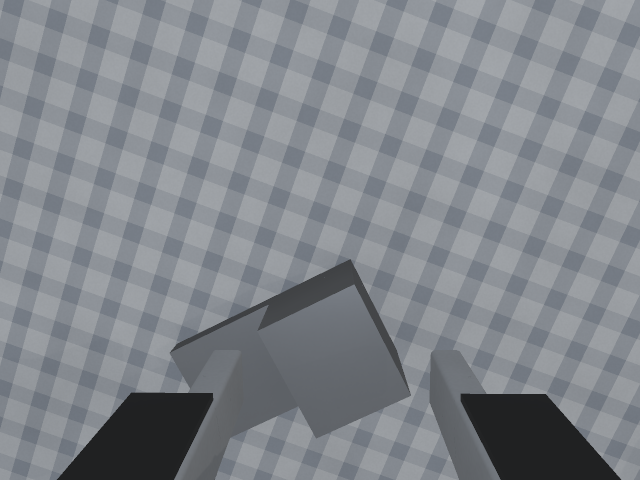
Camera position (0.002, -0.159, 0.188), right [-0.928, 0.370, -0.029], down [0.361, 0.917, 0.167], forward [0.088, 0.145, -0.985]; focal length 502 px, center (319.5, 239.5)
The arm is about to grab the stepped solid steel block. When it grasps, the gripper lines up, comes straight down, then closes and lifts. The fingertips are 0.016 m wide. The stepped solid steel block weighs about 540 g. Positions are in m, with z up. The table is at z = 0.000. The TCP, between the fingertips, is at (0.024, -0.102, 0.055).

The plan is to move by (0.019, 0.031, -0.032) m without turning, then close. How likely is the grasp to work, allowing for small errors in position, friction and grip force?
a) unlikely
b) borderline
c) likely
a

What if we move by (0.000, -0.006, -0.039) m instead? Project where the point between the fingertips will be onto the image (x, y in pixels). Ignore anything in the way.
(329, 313)

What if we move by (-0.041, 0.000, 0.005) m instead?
(479, 331)

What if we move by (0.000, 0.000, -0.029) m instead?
(335, 338)

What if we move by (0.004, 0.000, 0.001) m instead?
(321, 381)

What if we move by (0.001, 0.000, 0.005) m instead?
(332, 384)

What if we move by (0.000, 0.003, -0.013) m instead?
(339, 365)

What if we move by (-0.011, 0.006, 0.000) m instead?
(381, 379)

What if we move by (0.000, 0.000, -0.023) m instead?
(335, 345)
